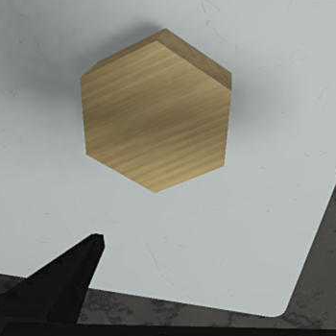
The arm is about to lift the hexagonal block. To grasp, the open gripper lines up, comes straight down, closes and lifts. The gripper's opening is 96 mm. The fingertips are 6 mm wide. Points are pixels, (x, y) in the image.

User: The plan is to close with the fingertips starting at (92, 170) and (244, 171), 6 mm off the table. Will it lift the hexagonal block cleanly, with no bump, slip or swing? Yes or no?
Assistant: No
